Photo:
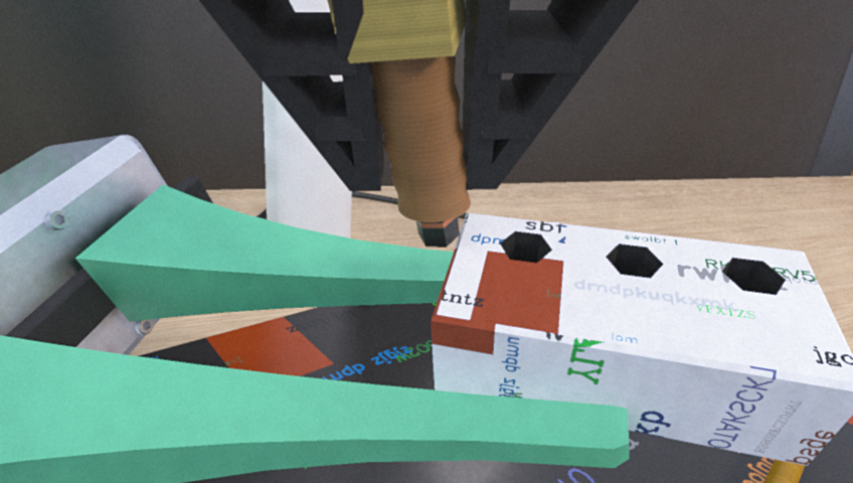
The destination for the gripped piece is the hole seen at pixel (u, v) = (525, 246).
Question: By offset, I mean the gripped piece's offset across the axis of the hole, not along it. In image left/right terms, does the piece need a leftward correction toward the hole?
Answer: No
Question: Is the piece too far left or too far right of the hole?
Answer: left
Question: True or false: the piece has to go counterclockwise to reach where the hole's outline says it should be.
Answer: False.
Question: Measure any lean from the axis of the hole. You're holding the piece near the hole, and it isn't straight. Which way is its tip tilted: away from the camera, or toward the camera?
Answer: away
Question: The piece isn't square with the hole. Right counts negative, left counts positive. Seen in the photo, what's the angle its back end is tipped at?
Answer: 5°
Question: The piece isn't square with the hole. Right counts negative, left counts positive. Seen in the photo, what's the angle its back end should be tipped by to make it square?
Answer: -5°
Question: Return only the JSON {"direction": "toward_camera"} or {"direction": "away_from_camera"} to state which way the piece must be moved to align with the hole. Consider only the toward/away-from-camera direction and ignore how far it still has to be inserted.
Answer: {"direction": "toward_camera"}
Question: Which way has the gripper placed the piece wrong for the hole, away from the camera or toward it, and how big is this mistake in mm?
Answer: Away from the camera, 1.4 mm.
